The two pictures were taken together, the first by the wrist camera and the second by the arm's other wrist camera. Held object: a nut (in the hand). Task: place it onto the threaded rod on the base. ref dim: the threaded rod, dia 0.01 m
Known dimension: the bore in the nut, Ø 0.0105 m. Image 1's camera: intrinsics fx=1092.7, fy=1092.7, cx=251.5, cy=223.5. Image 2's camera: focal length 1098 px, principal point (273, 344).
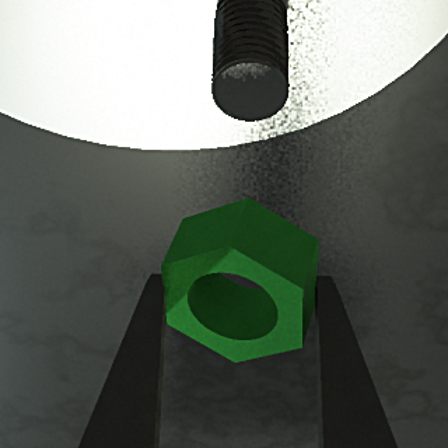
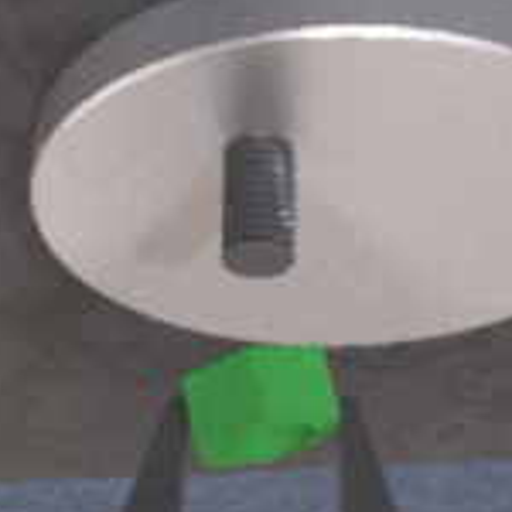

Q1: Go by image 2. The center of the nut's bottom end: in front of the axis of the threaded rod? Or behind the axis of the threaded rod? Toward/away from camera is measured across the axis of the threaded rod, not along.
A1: In front
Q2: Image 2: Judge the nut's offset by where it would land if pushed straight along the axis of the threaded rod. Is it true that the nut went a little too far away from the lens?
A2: No
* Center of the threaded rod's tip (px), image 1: (250, 92)
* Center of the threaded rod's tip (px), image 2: (258, 263)
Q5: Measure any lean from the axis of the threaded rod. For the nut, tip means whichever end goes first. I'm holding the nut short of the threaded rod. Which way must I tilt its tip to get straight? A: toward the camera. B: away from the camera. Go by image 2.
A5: B
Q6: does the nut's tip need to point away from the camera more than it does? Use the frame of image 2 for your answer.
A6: yes
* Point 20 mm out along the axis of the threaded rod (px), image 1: (248, 203)
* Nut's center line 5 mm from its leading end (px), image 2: (262, 412)
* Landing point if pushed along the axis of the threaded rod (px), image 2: (254, 227)
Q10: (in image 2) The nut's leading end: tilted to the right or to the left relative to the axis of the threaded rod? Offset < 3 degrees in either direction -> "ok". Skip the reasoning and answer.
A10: Left
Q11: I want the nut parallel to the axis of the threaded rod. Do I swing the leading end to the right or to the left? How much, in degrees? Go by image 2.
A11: 14 degrees right
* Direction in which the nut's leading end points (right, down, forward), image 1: [0.25, -0.64, 0.72]
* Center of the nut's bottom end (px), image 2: (252, 372)
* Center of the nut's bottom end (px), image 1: (251, 256)
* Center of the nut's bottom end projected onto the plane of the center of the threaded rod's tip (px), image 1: (252, 151)
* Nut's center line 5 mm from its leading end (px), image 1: (240, 285)
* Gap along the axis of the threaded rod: 19.1 mm
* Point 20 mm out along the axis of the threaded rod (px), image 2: (256, 407)
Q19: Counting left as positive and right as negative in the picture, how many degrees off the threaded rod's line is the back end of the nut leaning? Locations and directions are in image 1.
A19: 14°
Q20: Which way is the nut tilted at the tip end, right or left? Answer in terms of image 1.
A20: Right
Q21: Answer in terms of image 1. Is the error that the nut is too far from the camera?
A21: Yes
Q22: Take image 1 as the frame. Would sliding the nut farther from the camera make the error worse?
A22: Yes
